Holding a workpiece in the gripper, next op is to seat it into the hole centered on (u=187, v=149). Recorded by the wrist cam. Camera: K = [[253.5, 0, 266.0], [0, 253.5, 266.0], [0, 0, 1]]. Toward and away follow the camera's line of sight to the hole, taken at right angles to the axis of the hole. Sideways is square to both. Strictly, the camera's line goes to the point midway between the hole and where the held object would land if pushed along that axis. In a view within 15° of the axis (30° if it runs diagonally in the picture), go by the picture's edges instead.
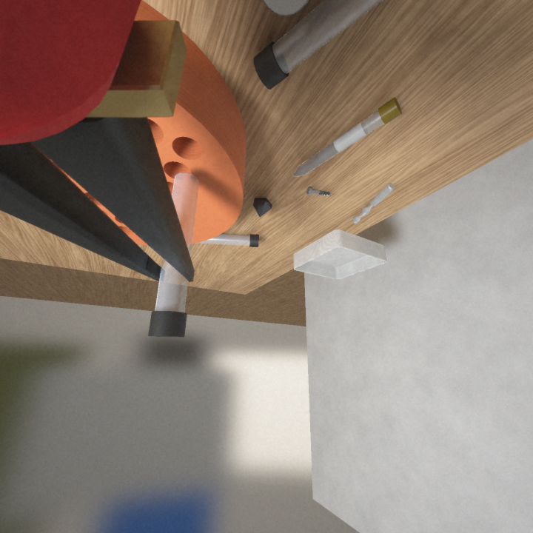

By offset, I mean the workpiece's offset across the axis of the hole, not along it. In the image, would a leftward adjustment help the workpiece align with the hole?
Yes

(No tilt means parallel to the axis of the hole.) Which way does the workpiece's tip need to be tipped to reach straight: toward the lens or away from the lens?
Away from the lens, by 4°.

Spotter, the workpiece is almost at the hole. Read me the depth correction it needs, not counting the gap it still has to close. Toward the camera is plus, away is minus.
+18.2 mm
